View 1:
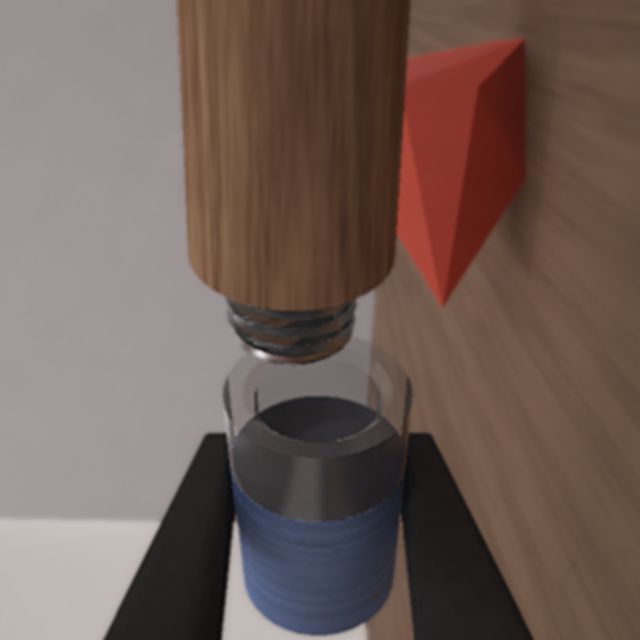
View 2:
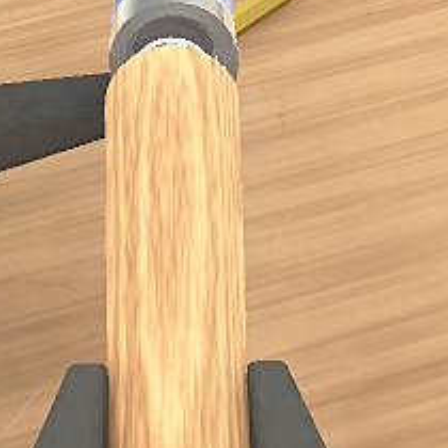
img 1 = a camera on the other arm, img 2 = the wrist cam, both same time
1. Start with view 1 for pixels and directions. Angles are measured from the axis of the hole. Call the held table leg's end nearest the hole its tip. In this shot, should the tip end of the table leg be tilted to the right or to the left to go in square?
It should be tilted to the right.
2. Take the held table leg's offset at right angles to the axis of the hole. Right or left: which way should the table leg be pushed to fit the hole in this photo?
It should be pushed to the right.
